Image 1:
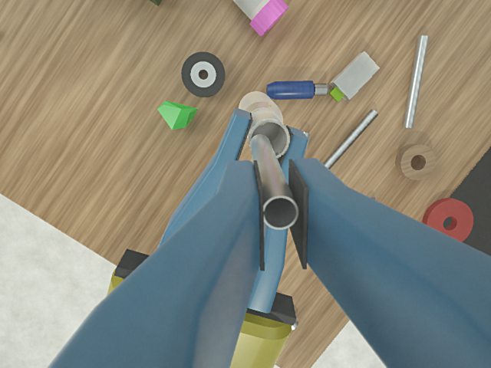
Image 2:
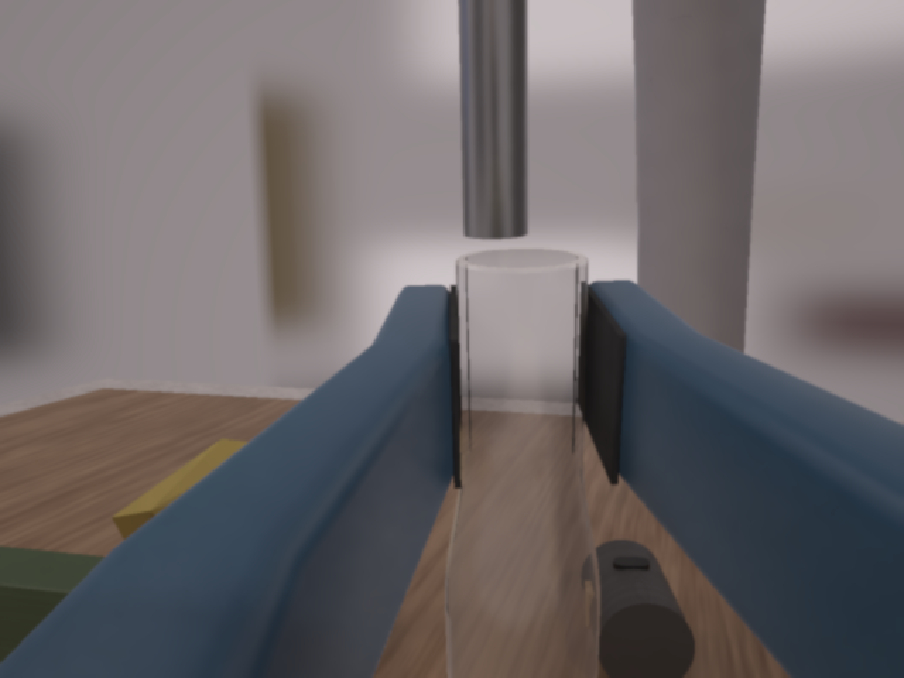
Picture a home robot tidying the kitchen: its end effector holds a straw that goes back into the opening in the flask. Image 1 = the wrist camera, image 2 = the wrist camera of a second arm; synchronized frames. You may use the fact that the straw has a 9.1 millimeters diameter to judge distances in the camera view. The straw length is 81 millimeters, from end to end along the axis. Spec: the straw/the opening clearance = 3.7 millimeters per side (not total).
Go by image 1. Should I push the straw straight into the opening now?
Not yet. Shift the straw 4.4 mm to the right. Then push it straight in.
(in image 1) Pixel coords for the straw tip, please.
(259, 144)
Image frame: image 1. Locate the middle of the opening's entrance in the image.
(269, 140)
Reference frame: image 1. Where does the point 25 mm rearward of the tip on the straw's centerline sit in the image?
(263, 157)
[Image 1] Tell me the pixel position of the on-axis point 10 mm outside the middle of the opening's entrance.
(271, 144)
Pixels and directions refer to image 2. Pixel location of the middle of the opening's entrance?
(521, 257)
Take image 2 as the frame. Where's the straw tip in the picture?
(495, 234)
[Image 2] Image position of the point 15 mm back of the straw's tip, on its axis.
(494, 122)
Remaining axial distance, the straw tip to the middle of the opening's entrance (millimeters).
3.8 mm
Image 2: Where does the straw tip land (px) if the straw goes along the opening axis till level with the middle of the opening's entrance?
(496, 261)
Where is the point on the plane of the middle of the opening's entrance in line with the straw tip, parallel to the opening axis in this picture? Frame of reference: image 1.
(259, 142)
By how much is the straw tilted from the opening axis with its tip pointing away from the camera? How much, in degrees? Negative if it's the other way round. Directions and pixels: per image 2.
0
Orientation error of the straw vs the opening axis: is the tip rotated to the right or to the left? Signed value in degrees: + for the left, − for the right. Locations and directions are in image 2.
0
